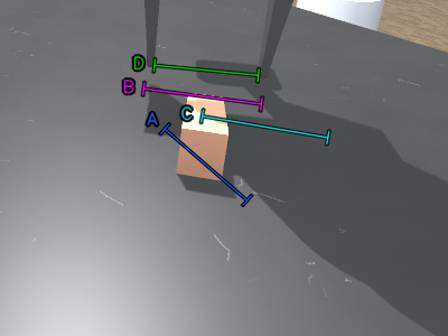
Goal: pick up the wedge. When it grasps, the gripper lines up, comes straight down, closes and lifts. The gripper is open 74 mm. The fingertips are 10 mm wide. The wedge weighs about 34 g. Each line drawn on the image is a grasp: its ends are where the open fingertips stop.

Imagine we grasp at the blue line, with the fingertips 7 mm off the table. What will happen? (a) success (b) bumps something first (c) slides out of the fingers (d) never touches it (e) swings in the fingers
c
